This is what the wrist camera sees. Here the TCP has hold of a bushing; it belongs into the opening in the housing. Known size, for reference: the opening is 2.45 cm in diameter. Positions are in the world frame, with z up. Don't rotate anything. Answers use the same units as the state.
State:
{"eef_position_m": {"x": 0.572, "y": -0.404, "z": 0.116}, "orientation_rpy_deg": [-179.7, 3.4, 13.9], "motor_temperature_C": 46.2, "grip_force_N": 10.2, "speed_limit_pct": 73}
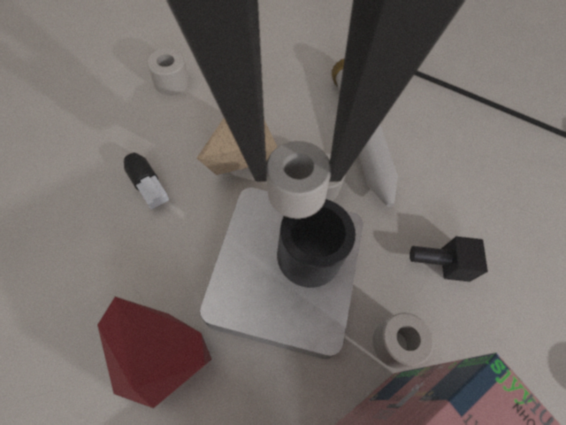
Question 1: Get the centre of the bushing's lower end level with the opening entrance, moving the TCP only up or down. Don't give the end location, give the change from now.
{"x": 0.000, "y": 0.000, "z": -0.017}
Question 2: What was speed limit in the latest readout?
73%
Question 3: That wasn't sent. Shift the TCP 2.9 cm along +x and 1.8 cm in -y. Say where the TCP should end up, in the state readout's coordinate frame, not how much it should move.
{"x": 0.601, "y": -0.422, "z": 0.116}
